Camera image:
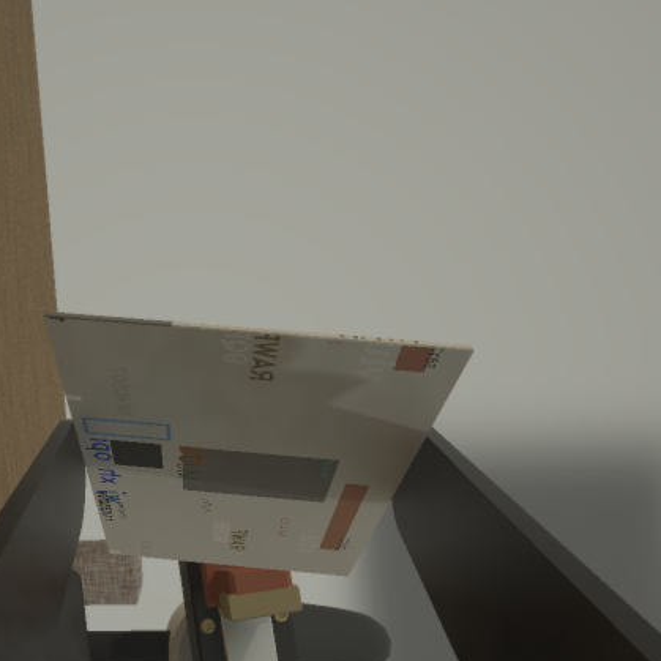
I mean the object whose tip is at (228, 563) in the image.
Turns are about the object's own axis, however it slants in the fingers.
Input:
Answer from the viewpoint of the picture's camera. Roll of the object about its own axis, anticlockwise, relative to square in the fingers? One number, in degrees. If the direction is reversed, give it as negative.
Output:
-6
